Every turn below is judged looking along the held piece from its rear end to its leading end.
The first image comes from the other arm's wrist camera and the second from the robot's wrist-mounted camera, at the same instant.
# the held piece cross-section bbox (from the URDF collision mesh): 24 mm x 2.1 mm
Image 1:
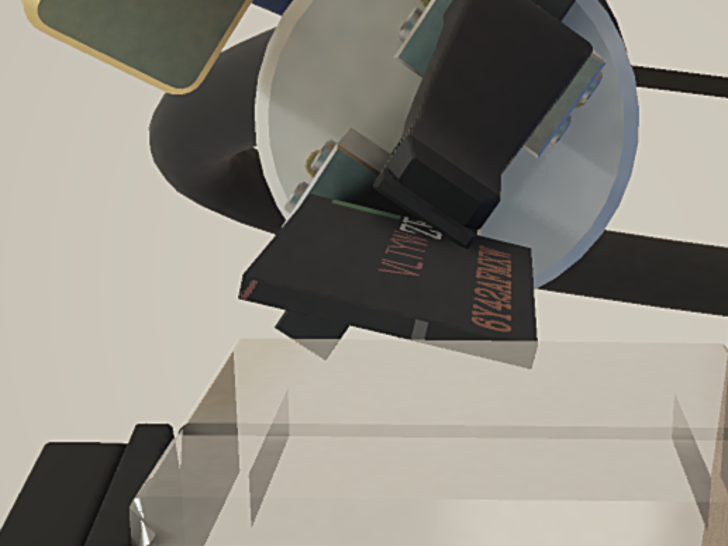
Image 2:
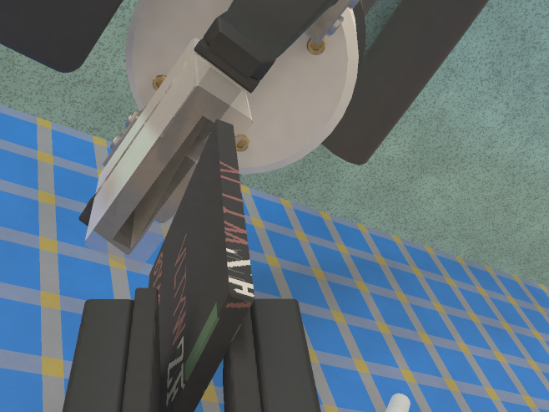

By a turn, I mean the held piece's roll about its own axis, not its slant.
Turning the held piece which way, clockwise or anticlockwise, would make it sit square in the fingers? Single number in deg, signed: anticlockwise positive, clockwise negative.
21
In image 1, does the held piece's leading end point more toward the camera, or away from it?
toward
